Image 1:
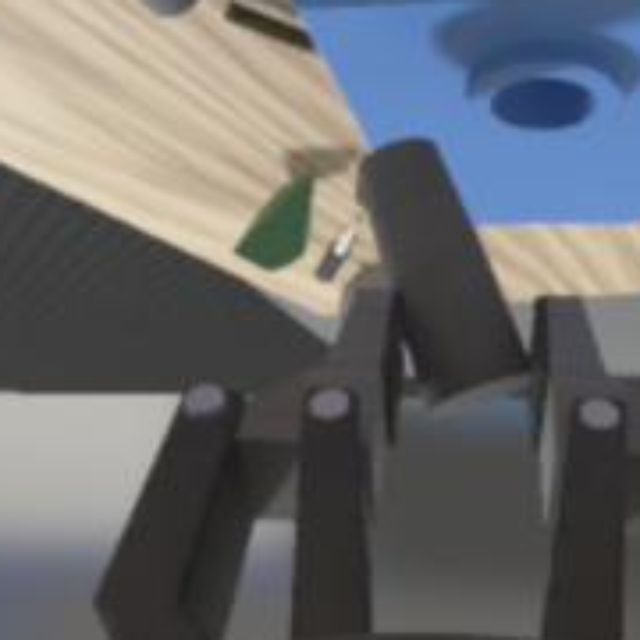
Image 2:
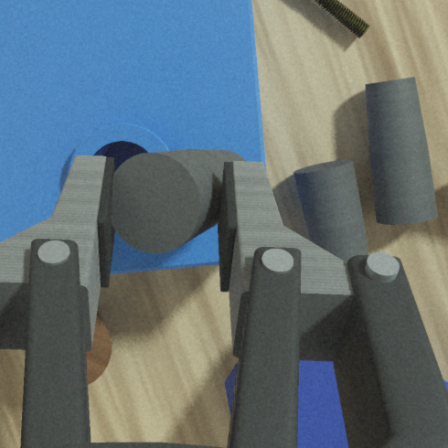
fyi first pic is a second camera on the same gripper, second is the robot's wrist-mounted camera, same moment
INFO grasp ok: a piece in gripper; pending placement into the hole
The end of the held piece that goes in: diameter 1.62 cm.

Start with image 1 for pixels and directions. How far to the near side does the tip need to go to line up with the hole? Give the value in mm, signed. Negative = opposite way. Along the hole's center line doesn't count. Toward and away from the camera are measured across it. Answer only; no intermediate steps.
1.1
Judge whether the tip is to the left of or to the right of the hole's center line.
left
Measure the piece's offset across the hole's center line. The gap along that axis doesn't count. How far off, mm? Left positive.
23.1 mm
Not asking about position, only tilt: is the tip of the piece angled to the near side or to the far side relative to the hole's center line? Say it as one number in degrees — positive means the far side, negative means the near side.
1
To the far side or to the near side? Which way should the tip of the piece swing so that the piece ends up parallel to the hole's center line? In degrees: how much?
1° to the near side
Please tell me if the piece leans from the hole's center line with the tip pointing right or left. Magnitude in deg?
21° left
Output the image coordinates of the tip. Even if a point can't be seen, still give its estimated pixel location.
(397, 161)
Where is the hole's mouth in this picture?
(543, 105)
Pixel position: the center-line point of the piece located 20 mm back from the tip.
(438, 273)
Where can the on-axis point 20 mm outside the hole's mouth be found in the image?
(541, 222)
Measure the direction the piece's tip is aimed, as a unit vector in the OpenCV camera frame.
[-0.33, -0.91, 0.25]
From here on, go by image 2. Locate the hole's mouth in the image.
(122, 177)
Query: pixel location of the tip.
(223, 180)
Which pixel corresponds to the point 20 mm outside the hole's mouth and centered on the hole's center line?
(115, 185)
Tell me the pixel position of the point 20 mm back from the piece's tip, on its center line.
(192, 190)
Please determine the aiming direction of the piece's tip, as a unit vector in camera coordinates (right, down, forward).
[0.38, -0.10, 0.92]
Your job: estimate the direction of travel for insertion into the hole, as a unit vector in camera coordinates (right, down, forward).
[0.01, -0.10, 1.00]
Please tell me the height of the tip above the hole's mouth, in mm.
10.0
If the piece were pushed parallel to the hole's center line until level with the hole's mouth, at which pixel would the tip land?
(220, 176)
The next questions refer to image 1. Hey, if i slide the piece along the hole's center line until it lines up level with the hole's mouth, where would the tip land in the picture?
(400, 104)
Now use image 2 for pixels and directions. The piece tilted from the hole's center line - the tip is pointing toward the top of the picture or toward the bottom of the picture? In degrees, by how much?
0°
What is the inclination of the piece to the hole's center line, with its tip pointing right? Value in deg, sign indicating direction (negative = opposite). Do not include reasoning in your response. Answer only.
21
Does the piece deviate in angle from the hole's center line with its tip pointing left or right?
right
